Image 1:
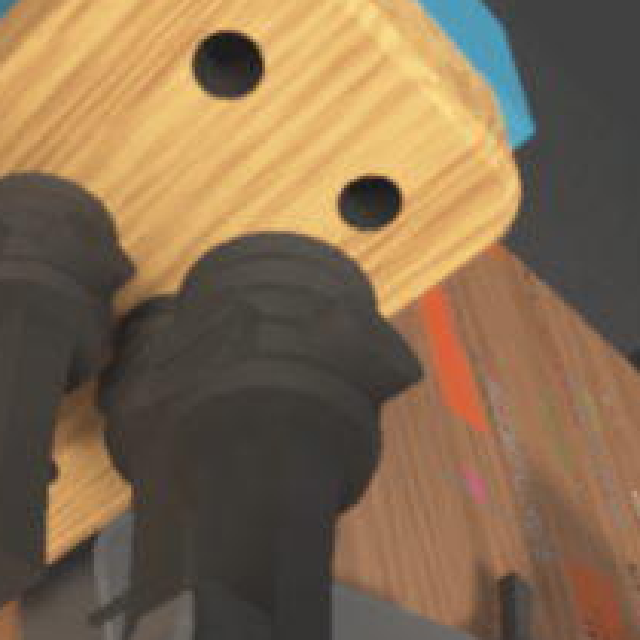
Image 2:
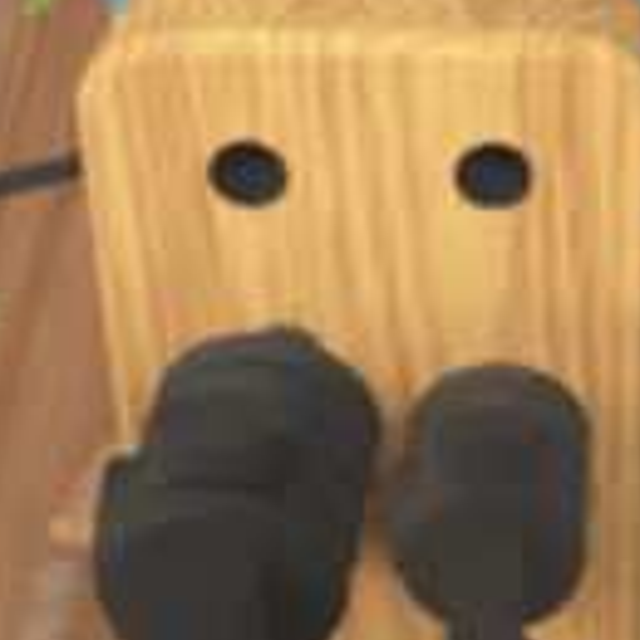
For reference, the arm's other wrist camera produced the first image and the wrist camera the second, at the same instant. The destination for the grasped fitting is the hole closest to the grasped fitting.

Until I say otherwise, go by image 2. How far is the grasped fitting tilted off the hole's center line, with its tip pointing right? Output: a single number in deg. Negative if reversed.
1
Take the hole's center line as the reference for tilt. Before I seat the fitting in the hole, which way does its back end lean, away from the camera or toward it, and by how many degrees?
Away from the camera, by 3 degrees.
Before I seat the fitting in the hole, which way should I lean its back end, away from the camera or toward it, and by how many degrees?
Toward the camera, by 3 degrees.
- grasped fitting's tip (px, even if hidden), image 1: [279, 260]
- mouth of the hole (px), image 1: [228, 66]
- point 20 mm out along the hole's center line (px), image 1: [228, 157]
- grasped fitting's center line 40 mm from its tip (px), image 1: [264, 546]
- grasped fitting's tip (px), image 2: [286, 352]
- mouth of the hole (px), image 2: [248, 175]
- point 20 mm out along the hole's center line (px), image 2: [213, 286]
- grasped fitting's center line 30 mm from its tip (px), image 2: [218, 601]
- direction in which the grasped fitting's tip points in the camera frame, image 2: [0.04, -0.49, 0.87]
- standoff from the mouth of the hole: 29.3 mm
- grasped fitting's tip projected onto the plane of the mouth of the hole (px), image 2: [328, 181]
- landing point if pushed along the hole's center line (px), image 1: [273, 117]
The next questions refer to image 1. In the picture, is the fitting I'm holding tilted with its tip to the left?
No
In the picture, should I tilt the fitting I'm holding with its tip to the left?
Yes
